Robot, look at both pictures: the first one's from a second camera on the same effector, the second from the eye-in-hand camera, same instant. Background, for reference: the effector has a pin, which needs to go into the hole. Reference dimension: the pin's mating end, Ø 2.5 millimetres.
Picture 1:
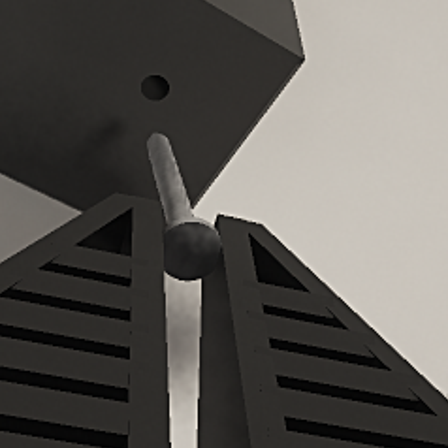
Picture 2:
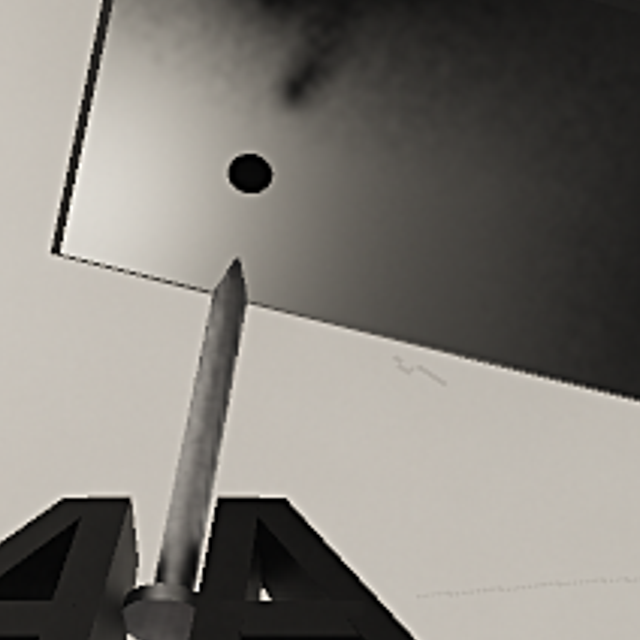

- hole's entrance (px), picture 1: (155, 88)
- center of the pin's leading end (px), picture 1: (154, 133)
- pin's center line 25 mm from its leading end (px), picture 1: (182, 227)
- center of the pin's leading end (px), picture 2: (237, 259)
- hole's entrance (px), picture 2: (250, 173)
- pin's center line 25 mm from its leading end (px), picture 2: (180, 554)
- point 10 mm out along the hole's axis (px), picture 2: (239, 238)
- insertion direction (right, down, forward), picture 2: [0.00, -0.55, 0.84]
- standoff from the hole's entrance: 0.012 m
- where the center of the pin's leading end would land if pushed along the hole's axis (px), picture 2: (250, 182)
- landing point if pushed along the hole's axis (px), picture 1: (156, 82)
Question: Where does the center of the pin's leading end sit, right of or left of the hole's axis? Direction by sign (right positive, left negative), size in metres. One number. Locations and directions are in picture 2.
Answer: 0.000
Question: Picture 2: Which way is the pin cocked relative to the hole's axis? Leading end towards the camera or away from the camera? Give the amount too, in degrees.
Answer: towards, 14°
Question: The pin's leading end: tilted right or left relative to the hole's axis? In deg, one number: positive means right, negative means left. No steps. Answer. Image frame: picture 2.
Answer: +1
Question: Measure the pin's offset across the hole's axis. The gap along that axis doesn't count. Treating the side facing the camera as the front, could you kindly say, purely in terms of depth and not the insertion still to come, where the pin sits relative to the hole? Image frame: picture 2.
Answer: Behind it
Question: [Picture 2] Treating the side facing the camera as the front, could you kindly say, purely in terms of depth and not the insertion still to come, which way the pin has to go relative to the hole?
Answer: Toward the front
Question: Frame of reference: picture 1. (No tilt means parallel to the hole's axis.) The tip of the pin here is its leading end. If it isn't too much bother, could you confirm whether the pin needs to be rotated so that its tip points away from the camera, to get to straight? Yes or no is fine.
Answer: No
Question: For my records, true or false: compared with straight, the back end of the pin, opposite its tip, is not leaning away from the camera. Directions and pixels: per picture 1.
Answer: True
